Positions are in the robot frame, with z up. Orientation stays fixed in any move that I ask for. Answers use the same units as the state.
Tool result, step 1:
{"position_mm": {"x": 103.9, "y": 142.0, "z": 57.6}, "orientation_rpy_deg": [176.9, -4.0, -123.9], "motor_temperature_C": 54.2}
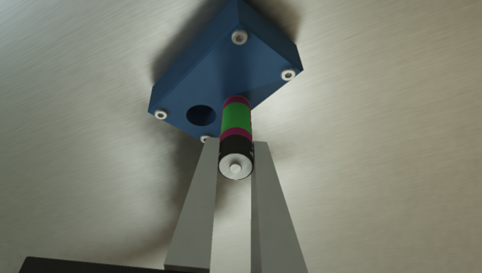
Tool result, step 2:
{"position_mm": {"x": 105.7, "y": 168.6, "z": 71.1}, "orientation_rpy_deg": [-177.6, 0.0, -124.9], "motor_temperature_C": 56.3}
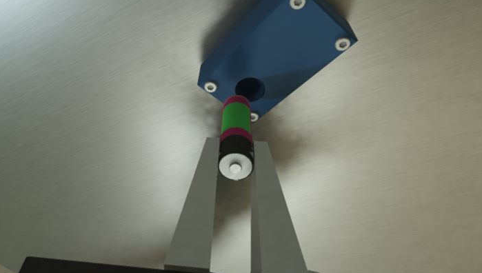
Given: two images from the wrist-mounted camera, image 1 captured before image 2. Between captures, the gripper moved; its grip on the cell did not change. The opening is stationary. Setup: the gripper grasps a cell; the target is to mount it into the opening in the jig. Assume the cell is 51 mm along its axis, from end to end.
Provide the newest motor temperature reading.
56.3 C

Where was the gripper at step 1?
{"x": 103.9, "y": 142.0, "z": 57.6}

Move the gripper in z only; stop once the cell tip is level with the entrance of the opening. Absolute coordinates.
{"x": 105.7, "y": 168.6, "z": 56.5}
